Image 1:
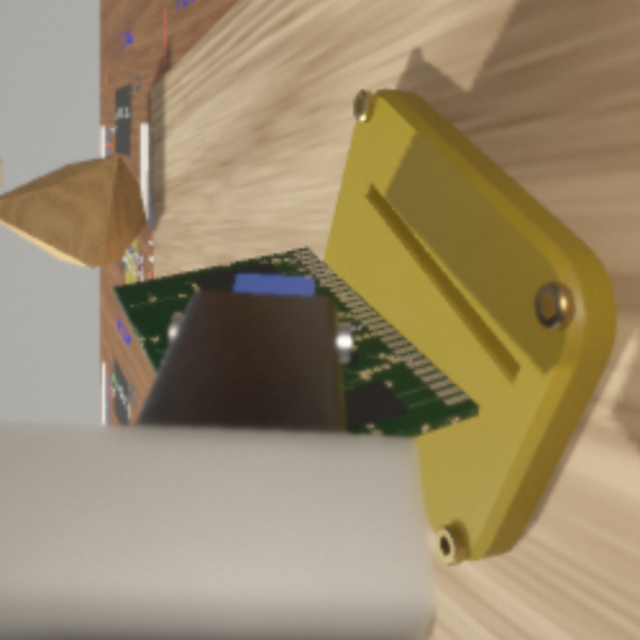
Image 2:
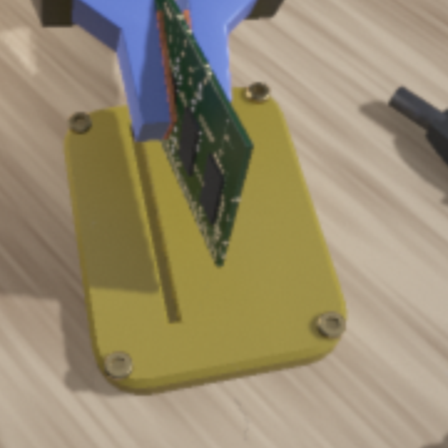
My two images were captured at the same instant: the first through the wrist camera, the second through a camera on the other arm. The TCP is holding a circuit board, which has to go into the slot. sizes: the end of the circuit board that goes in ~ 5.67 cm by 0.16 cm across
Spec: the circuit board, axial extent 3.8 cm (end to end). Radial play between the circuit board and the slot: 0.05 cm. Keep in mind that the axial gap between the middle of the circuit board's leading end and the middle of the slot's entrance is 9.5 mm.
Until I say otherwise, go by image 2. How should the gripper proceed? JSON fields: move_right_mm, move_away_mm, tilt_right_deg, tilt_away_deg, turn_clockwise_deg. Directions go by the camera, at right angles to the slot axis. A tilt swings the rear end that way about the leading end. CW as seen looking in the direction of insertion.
{"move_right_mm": -6.7, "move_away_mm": -5.3, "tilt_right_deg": -8, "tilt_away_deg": -8, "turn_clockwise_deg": 8}

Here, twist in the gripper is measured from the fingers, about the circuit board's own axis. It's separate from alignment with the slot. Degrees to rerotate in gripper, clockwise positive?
+8°
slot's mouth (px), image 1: [428, 265]
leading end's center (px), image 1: [379, 316]
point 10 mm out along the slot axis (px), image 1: [377, 266]
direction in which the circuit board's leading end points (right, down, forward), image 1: [0.88, -0.21, 0.43]
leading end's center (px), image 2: [177, 173]
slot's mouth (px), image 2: [152, 215]
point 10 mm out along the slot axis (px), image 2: [150, 193]
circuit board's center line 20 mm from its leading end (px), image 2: [186, 111]
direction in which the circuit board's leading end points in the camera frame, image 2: [-0.09, 0.59, 0.80]
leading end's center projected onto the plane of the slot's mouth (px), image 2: [178, 195]
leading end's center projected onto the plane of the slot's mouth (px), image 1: [428, 314]
